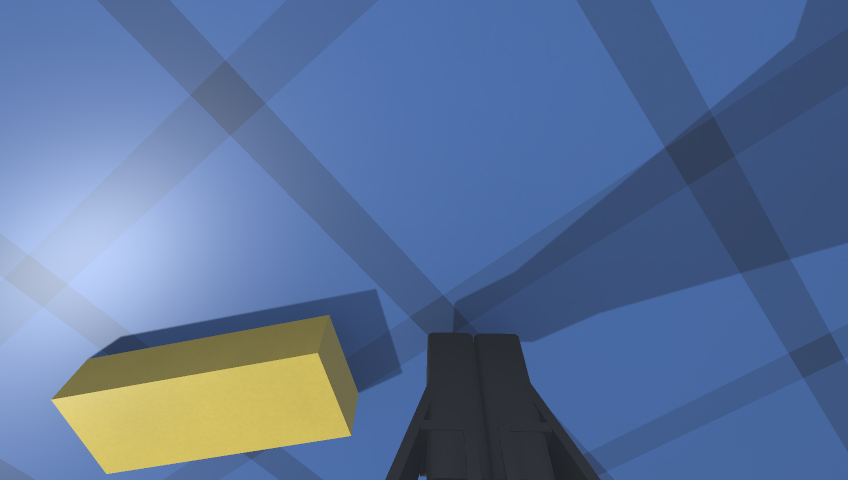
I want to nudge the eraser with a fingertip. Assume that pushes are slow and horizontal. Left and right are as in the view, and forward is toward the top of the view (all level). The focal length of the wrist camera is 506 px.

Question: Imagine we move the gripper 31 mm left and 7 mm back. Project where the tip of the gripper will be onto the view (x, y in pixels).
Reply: (317, 378)

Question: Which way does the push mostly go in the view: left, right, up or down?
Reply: left

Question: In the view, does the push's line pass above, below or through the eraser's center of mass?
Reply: Through it

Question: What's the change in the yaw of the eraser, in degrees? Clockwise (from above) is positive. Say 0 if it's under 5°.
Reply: 0
